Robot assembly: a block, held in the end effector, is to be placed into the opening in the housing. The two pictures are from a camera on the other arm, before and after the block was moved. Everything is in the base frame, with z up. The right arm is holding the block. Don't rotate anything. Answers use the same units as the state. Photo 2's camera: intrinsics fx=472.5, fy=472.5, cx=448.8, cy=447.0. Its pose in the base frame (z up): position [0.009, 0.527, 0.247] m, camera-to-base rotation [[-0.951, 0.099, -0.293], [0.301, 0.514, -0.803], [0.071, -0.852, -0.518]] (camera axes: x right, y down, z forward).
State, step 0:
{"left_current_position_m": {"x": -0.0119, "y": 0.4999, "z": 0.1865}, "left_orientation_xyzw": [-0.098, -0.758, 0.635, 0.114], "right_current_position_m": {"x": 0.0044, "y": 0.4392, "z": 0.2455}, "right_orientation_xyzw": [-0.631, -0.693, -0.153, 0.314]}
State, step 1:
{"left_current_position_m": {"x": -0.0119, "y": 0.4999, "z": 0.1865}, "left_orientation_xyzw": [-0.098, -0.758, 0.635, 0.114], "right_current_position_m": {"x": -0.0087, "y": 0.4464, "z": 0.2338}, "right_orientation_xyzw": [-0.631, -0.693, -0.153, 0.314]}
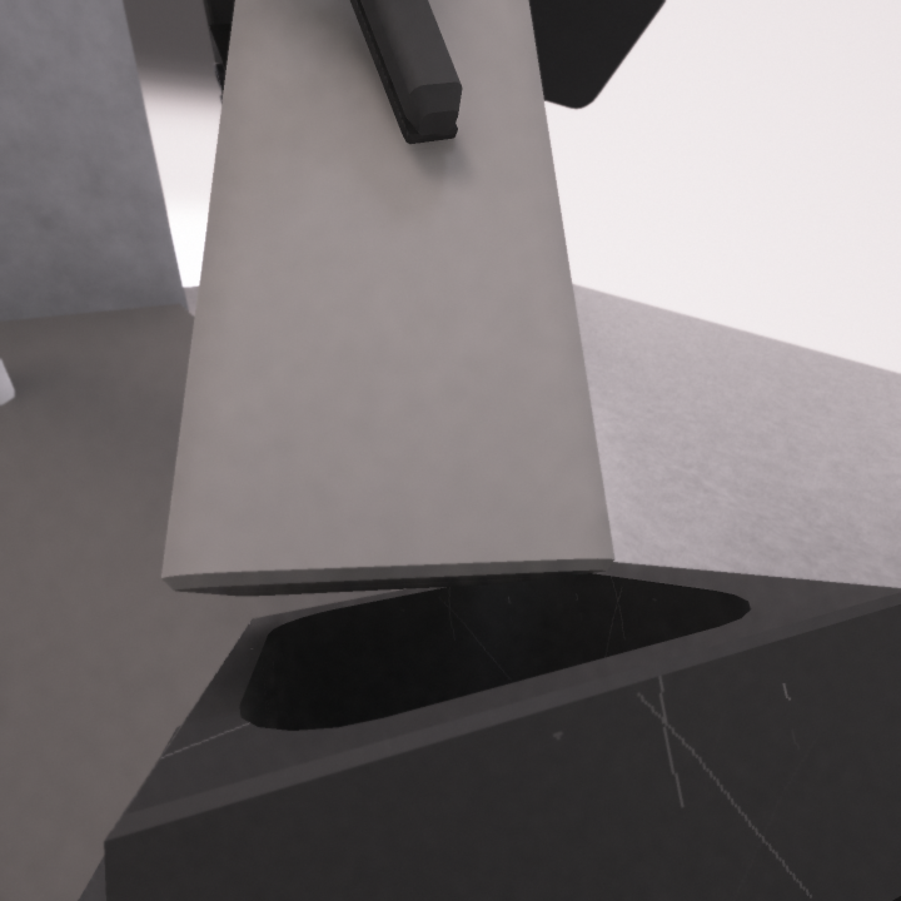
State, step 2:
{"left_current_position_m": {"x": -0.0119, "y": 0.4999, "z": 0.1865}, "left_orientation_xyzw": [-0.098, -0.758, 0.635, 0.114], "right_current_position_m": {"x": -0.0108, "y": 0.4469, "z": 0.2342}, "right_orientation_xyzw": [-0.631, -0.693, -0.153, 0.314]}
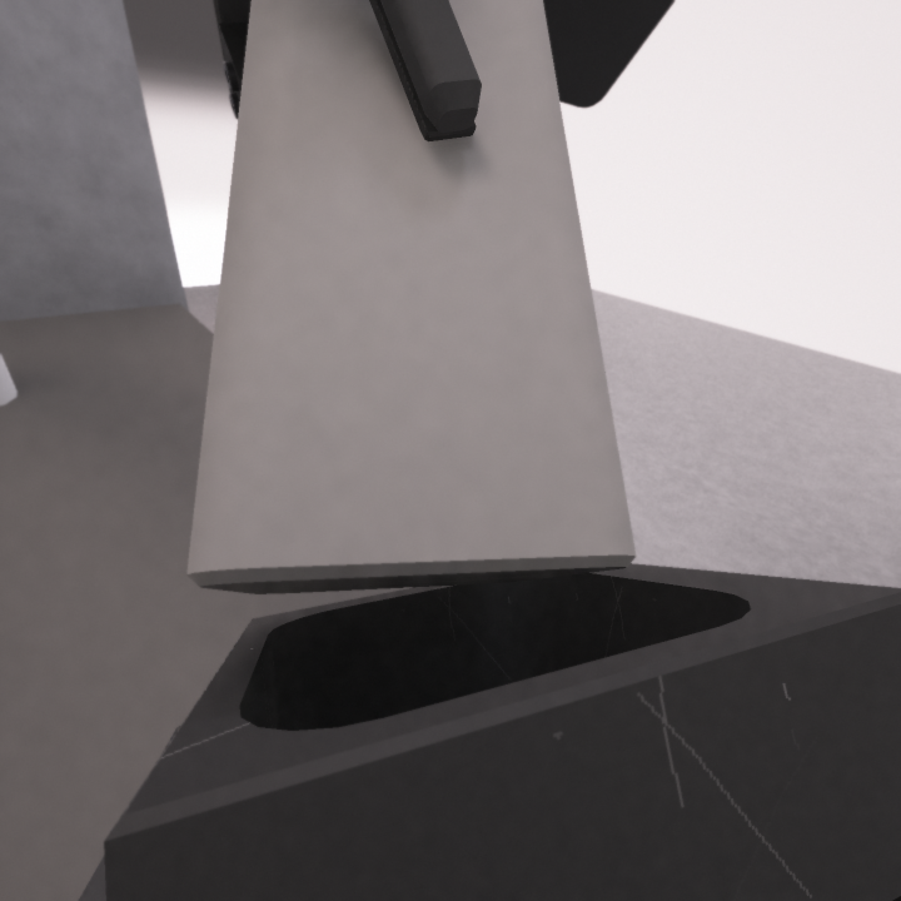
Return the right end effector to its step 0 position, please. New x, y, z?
{"x": 0.0044, "y": 0.4392, "z": 0.2455}

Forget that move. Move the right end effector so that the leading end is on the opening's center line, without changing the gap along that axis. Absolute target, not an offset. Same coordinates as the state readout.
{"x": -0.0178, "y": 0.4469, "z": 0.2342}
